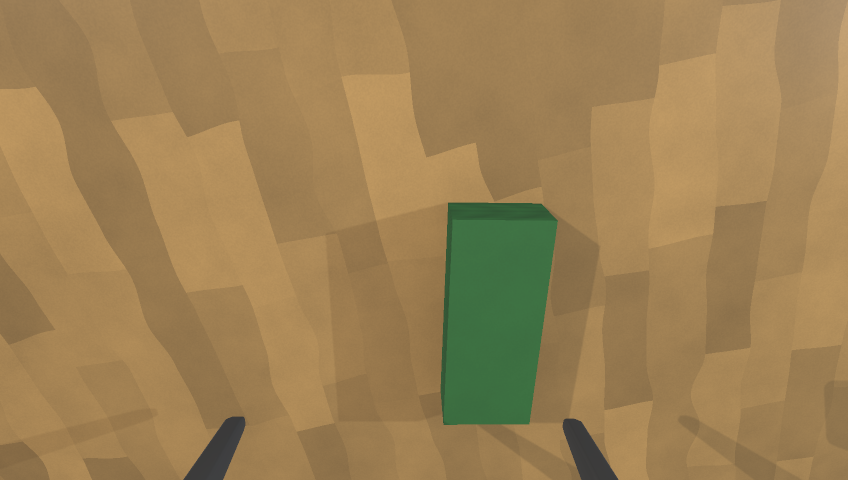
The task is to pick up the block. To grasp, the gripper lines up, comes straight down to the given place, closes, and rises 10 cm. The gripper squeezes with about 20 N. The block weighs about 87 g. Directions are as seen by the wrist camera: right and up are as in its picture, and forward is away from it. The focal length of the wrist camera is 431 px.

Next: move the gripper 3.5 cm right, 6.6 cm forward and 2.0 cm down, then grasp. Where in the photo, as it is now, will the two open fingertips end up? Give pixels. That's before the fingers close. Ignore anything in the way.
(378, 403) and (591, 405)

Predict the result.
It's held firmly, and lifts cleanly.

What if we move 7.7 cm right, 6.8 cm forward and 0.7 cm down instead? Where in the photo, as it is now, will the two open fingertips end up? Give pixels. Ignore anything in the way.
(469, 376) and (678, 378)

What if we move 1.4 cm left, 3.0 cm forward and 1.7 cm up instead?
(240, 342) and (501, 346)

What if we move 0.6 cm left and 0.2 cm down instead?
(225, 427) and (543, 429)

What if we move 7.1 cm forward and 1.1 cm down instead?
(306, 381) and (516, 383)
